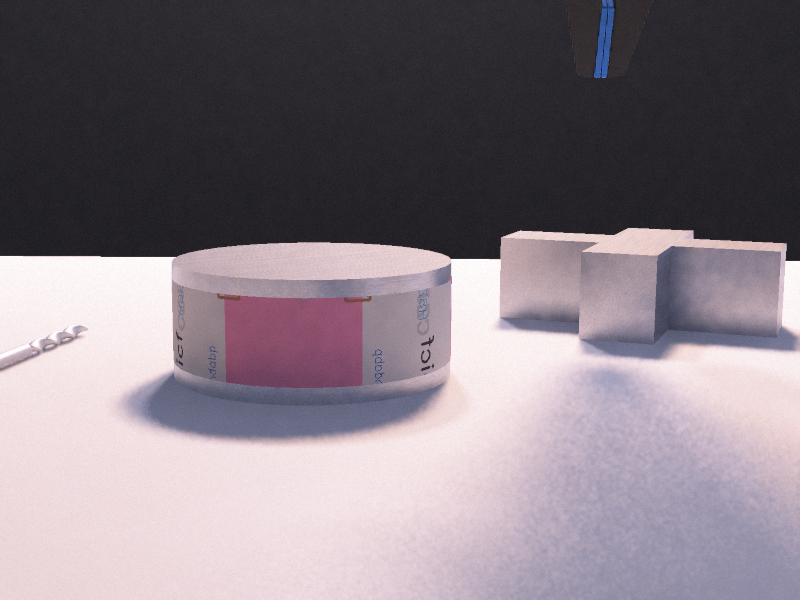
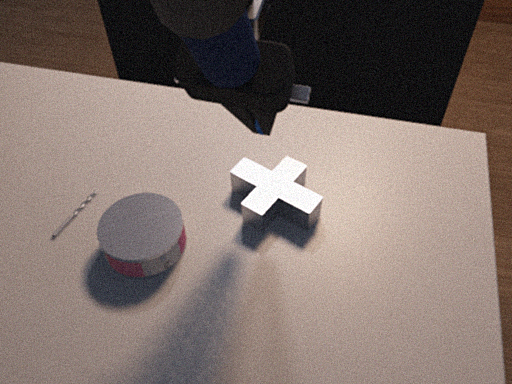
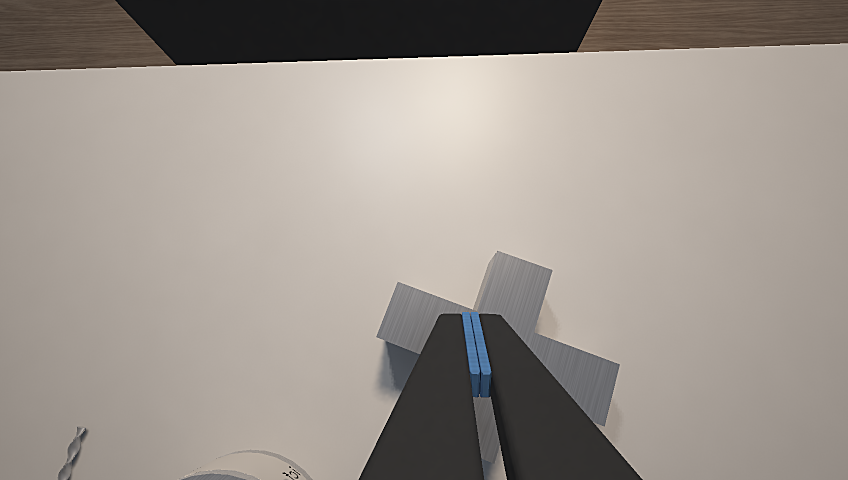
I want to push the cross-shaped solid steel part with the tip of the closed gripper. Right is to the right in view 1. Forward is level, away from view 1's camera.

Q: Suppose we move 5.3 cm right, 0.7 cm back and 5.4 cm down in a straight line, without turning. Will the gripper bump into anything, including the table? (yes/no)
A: no
